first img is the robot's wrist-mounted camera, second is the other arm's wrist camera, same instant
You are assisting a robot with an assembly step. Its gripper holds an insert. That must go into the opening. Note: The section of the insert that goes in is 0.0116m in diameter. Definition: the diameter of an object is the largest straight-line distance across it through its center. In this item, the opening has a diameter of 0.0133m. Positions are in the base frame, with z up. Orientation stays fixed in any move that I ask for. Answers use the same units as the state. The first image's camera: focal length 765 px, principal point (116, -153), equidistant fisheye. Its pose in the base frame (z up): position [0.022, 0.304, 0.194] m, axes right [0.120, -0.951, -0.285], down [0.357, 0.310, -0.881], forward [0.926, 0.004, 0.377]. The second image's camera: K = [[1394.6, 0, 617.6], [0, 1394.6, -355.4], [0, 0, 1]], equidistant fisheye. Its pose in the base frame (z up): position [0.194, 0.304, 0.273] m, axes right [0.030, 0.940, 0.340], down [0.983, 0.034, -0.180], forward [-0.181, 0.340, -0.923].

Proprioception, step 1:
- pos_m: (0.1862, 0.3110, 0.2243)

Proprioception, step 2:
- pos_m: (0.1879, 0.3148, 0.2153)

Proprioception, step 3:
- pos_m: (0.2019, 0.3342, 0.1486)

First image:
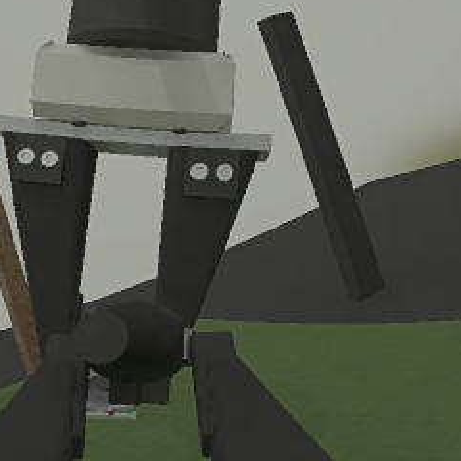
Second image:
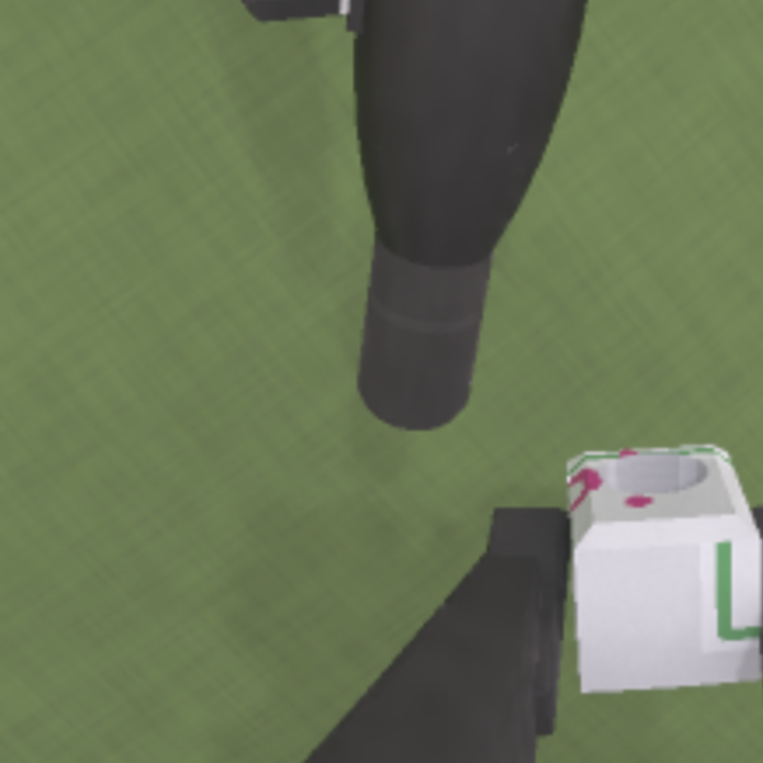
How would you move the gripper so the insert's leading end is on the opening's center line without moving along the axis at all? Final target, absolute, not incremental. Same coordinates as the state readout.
(0.2019, 0.3657, 0.1350)
